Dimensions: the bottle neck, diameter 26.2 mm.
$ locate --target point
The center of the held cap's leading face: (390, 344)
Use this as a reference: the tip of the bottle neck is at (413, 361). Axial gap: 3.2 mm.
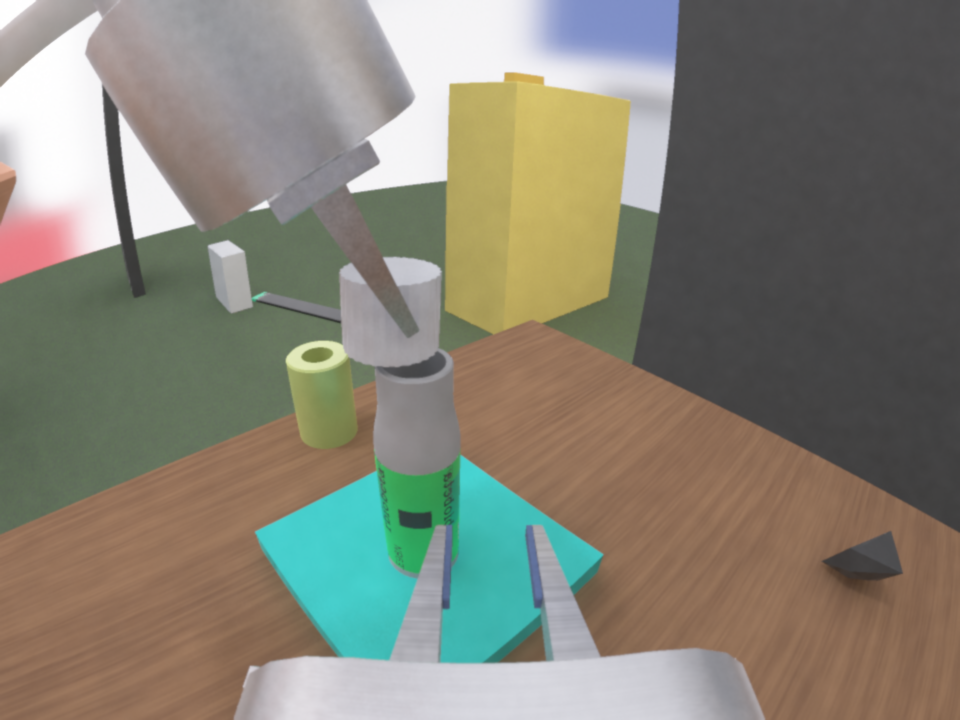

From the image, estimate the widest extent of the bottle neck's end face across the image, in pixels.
76 px

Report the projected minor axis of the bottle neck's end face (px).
37 px

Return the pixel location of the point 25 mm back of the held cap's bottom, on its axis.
(390, 273)

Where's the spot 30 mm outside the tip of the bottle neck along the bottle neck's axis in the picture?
(411, 275)

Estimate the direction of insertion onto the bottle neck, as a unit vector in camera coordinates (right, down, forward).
[-0.03, 0.87, 0.50]

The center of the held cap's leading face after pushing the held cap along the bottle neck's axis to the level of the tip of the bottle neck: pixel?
(391, 353)

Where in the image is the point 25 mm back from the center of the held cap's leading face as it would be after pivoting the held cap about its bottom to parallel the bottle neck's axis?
(387, 274)

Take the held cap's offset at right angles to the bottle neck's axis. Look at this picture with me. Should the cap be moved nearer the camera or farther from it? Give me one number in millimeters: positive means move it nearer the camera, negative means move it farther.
+6.6 mm

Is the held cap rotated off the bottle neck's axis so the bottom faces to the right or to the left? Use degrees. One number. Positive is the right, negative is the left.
-2

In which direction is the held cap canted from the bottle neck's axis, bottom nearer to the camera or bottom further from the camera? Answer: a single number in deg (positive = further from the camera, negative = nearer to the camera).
-2

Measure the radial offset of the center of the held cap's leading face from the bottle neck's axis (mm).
9.9 mm
